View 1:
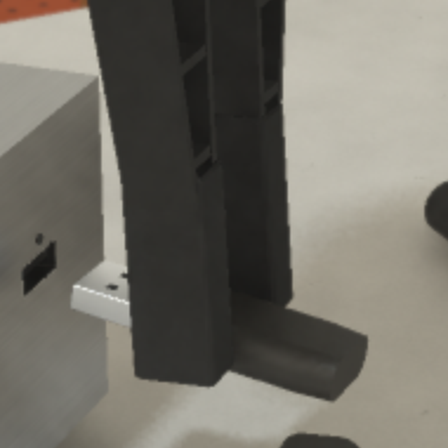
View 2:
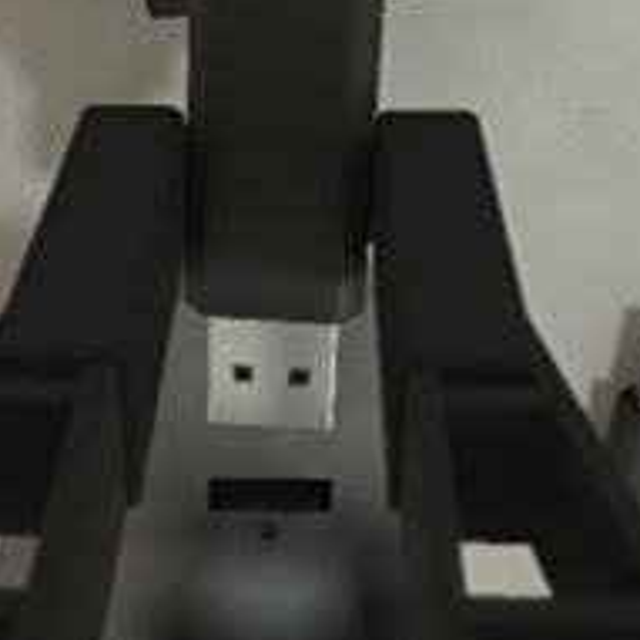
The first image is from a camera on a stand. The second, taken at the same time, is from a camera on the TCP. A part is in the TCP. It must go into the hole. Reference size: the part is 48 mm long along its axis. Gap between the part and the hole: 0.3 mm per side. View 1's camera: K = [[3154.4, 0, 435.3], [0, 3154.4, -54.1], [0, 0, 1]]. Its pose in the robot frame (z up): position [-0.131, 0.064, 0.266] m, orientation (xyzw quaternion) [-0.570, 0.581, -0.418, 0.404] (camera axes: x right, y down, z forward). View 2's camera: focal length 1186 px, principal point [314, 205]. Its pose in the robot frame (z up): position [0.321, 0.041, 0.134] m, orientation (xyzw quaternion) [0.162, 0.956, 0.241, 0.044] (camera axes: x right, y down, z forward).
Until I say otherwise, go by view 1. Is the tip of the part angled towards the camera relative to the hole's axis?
Yes
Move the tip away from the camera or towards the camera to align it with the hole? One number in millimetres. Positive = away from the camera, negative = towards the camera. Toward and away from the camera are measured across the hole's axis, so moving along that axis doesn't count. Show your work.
View 1: tip at [86, 283], hole at [39, 268]
View 2: tip at [271, 416], hole at [270, 494]
Let g be the gap along the axis, d the offset away from view 1's camera, and s the offset downward in view 1
s ≈ 1.3 mm
In view 1 it looks 8.2 mm out along the axis: 0.91 g + 0.4 d = 8.2
In view 2 it looks 0.1 mm across the axis (right is positive): -0.87 d + 0.49 s = 0.1
Solving: g = 8.7 mm, d = 0.6 mm
So: -0.6
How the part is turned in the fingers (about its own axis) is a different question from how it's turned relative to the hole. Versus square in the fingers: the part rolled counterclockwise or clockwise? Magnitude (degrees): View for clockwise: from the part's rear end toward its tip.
Clockwise, 3°
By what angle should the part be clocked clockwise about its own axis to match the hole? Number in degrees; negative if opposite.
-3
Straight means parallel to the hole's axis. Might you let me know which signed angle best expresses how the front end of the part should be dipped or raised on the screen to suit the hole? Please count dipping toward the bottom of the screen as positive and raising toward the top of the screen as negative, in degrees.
+8°
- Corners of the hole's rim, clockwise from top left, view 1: [22, 269], [55, 239], [56, 267], [23, 297]
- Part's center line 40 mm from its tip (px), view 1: [305, 354]
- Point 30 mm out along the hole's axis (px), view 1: [205, 294]
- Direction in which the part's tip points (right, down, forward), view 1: [-0.93, -0.26, 0.28]
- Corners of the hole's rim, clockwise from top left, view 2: [209, 476], [333, 478], [333, 514], [204, 512]
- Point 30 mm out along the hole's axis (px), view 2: [269, 233]
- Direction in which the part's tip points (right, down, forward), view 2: [-0.04, 0.94, 0.34]
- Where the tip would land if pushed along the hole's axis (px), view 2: [271, 484]
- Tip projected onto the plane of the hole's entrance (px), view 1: [39, 276]
